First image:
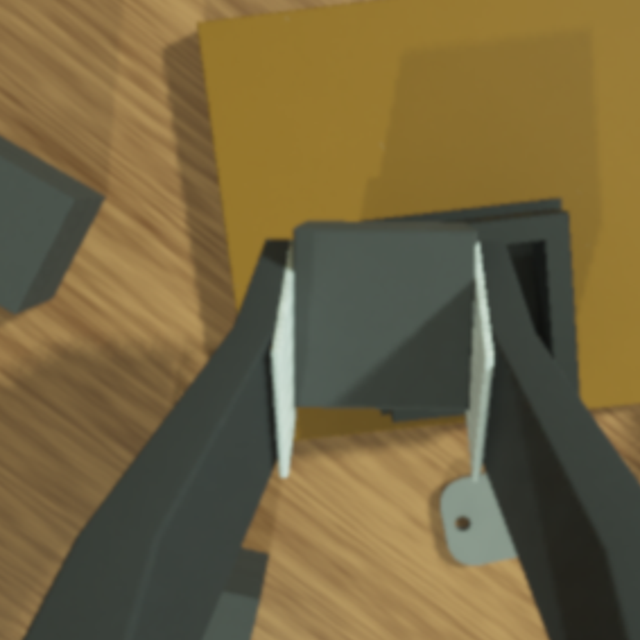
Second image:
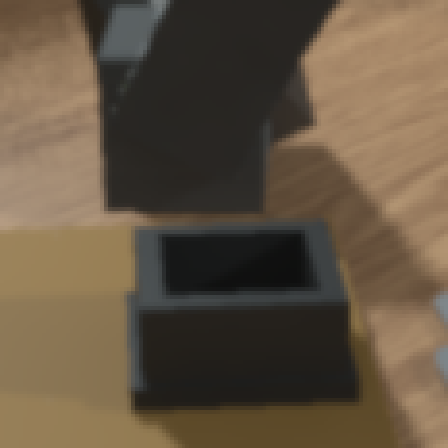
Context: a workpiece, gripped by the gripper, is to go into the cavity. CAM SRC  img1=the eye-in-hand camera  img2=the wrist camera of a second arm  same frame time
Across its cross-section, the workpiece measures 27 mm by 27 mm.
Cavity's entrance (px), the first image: [478, 319]
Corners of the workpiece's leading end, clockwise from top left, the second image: [123, 151], [267, 153], [261, 214], [107, 213]
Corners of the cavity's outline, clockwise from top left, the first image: [400, 256], [545, 239], [555, 381], [414, 397]
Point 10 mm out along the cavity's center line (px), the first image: [485, 327]
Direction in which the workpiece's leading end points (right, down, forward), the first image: [0.05, -0.22, 0.97]
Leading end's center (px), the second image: [189, 182]
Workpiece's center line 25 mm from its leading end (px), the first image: [382, 319]
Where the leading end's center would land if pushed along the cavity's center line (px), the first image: [378, 284]
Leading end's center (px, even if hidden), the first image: [383, 298]
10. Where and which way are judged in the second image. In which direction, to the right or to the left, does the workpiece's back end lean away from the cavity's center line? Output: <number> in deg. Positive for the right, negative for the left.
-0.1
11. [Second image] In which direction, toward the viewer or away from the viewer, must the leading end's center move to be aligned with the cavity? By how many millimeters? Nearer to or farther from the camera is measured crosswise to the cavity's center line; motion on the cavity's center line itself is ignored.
Away, 20.0 mm
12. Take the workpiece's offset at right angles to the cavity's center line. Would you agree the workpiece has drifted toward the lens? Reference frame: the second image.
Yes
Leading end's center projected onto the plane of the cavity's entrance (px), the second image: [192, 307]
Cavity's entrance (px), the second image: [236, 261]
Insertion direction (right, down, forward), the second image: [0.02, 0.86, 0.51]
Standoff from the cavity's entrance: 24.6 mm
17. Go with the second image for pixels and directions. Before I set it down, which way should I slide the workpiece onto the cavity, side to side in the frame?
Right
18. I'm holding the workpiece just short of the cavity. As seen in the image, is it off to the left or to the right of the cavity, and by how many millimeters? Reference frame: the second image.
To the left, 8.5 mm
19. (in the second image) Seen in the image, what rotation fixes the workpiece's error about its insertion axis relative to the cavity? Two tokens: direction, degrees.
anticlockwise 7.1
